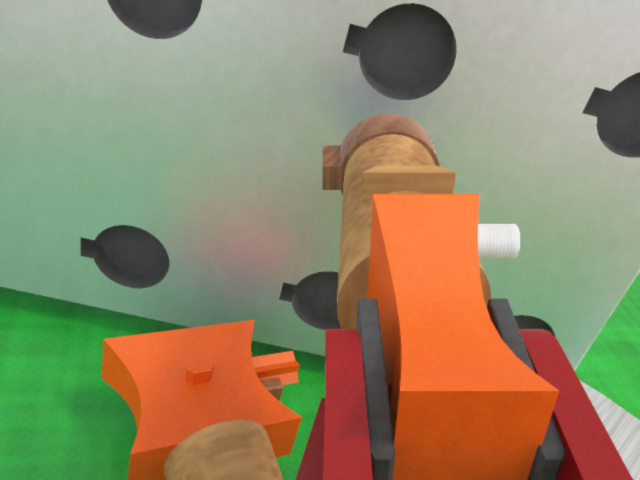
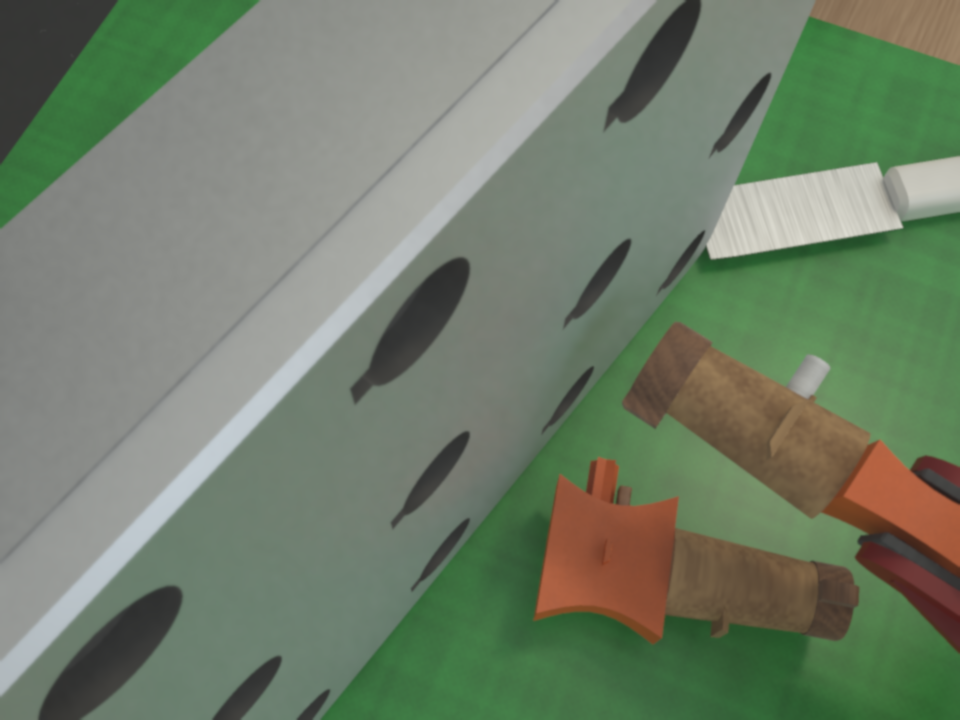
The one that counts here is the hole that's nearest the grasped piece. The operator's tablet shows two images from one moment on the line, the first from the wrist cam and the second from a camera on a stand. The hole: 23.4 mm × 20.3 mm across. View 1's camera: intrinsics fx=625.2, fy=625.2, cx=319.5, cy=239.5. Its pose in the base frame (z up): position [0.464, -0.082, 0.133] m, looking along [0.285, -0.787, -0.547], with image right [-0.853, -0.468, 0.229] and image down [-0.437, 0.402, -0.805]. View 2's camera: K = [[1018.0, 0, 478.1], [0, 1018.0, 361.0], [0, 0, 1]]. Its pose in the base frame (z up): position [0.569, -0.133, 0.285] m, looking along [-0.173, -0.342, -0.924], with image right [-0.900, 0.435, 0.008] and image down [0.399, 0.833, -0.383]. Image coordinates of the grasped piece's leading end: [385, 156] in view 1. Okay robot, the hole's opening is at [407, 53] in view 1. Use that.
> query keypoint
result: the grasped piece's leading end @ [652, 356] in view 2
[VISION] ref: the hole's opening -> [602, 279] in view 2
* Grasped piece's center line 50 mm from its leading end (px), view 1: [417, 326]
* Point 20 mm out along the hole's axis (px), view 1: [413, 86]
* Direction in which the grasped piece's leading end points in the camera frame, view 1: [0.00, -0.57, 0.82]
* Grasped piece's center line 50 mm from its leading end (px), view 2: [857, 486]
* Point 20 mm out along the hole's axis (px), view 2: [681, 335]
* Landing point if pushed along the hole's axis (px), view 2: [592, 314]
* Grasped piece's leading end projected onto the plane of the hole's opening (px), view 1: [383, 124]
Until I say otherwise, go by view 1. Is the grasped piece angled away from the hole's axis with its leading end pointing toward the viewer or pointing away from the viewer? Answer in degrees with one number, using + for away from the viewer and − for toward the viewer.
-2
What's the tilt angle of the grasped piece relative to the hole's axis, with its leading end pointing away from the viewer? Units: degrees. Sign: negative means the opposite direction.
-2
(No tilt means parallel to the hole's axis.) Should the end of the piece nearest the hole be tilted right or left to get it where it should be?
right
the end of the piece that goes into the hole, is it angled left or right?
left
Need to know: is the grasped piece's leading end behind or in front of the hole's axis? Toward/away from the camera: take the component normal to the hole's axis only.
Behind
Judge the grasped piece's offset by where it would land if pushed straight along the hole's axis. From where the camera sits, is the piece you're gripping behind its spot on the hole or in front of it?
Behind
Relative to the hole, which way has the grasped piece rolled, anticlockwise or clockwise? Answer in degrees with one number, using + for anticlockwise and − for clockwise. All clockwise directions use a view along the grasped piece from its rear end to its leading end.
13
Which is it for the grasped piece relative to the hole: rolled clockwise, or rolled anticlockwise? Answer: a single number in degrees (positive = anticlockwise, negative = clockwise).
13
